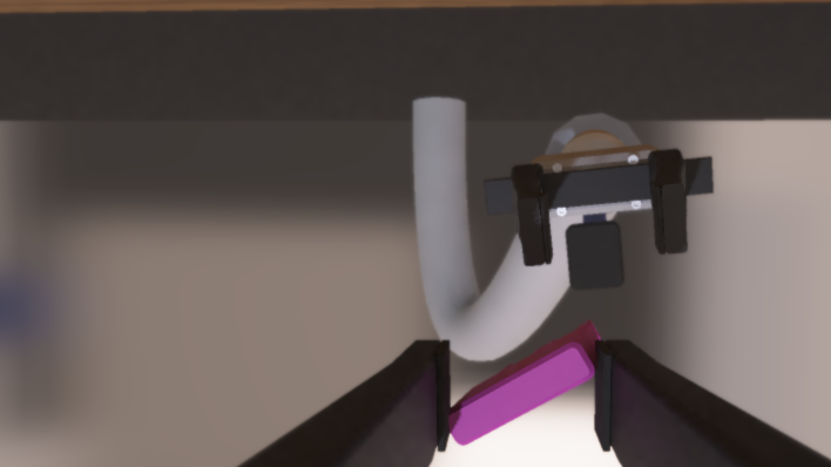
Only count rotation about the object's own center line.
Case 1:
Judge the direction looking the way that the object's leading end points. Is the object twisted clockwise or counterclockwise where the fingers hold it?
counterclockwise
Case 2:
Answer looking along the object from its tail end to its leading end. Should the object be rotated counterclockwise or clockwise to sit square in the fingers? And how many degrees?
31° clockwise
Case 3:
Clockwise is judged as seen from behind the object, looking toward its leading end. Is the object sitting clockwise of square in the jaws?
no
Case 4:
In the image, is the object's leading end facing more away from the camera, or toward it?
away
